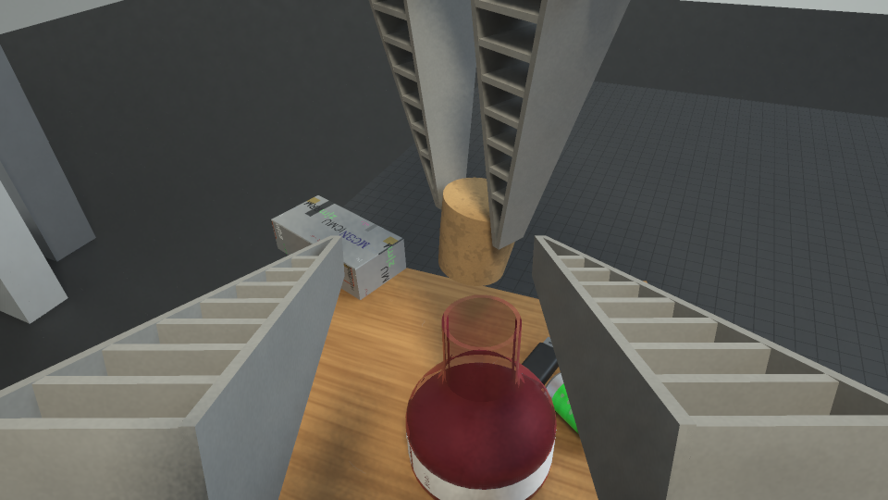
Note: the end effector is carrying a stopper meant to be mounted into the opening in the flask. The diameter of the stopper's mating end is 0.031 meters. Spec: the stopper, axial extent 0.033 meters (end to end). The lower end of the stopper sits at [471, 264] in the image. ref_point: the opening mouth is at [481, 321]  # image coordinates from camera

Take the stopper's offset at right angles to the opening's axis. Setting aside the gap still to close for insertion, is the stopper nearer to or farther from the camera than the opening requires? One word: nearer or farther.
farther

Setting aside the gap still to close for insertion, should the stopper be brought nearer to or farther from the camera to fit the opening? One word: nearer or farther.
nearer

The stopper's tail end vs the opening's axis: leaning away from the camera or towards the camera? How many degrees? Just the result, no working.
Away, 1°

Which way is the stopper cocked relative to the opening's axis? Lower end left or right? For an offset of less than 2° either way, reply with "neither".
Left

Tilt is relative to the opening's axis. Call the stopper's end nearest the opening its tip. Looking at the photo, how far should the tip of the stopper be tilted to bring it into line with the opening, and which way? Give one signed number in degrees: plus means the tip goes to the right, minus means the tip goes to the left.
9°

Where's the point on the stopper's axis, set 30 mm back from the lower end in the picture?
[483, 204]

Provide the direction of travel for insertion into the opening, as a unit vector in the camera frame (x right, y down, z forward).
[0.03, 0.80, 0.60]

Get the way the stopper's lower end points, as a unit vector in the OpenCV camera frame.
[-0.13, 0.80, 0.59]

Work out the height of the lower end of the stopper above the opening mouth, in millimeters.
28.6 mm

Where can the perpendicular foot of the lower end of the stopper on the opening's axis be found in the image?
[482, 271]

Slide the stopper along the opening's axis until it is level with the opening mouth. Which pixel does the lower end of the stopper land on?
[471, 313]

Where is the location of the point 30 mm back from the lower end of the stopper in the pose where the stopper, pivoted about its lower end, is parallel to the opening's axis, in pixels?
[471, 204]
